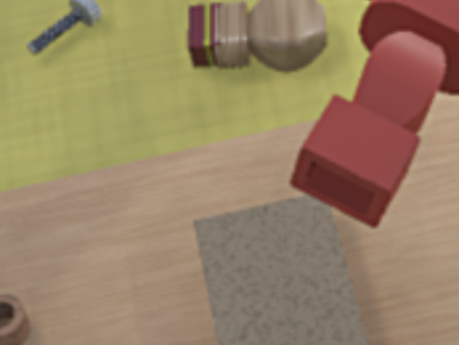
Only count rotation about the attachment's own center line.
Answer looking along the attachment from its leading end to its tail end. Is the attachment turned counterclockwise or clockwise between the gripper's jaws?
clockwise
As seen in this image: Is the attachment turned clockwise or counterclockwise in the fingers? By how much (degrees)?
10 degrees clockwise
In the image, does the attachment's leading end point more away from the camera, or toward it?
toward
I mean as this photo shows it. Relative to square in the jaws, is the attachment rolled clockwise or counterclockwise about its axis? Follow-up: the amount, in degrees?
10 degrees clockwise
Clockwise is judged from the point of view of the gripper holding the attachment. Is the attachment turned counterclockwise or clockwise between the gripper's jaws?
counterclockwise
